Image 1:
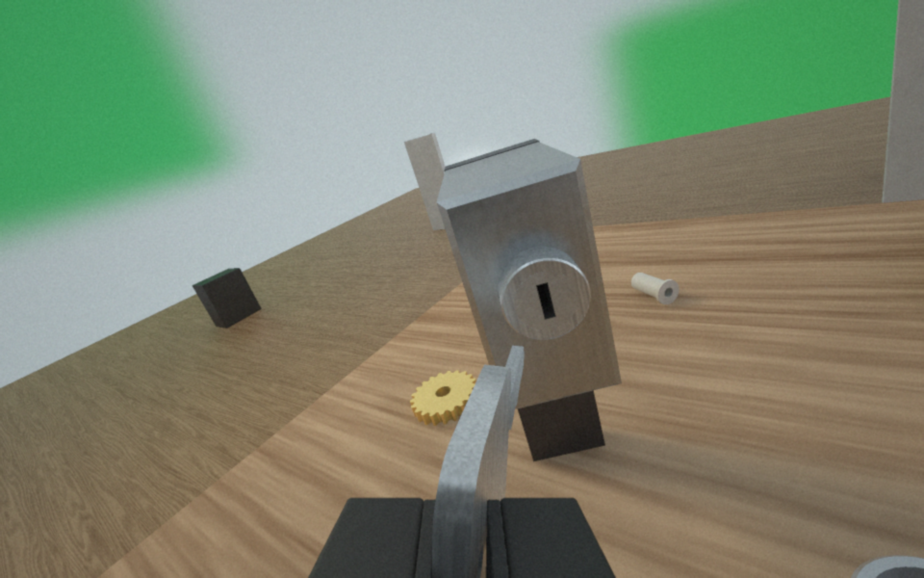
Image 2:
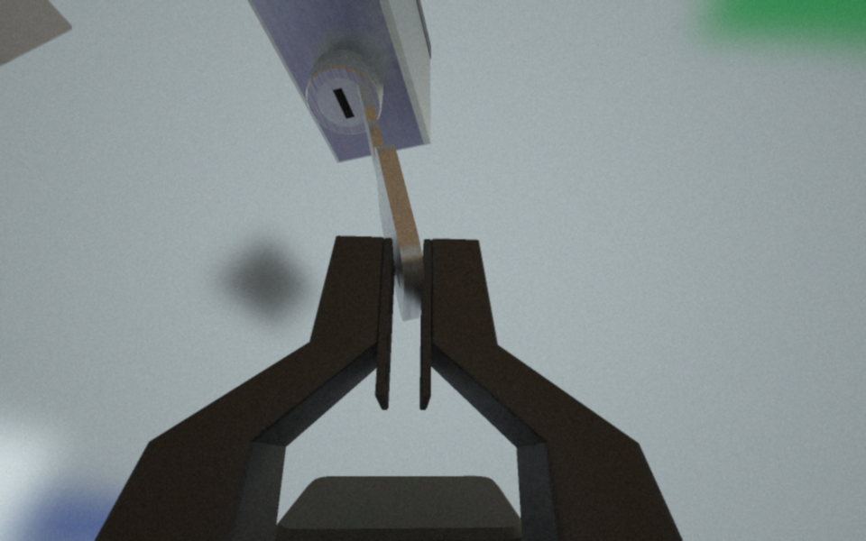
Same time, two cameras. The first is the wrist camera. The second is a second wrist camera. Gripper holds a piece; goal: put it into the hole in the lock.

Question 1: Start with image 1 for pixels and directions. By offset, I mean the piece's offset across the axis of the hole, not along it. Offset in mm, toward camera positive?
-7.2 mm

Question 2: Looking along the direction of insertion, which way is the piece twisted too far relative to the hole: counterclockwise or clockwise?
clockwise

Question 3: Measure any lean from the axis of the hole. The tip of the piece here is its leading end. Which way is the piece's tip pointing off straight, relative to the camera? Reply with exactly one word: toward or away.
away

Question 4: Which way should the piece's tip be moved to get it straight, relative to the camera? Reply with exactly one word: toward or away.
toward

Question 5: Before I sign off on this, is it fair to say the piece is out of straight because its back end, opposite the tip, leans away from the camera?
No

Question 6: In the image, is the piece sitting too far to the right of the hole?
No

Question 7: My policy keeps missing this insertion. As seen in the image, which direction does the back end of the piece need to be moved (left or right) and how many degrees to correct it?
Right, 10 degrees

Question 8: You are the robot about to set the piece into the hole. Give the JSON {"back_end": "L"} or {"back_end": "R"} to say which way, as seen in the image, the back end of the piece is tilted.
{"back_end": "L"}
